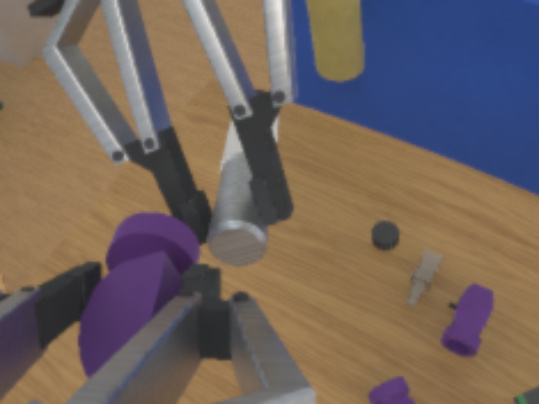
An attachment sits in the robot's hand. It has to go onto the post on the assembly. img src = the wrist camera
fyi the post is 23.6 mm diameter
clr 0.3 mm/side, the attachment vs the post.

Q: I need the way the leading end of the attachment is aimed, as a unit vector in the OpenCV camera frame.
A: [0.02, -0.68, 0.73]
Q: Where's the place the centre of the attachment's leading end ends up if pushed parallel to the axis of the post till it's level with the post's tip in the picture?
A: (156, 245)
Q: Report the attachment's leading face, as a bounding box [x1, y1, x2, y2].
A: [114, 211, 200, 278]
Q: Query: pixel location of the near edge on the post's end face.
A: (242, 228)
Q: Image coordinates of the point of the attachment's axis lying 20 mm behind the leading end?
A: (145, 283)
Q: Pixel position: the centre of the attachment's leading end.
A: (156, 246)
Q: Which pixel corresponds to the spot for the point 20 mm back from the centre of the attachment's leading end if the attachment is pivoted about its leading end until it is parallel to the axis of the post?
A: (145, 282)
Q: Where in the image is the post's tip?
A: (236, 247)
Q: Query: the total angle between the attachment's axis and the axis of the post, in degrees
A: 1
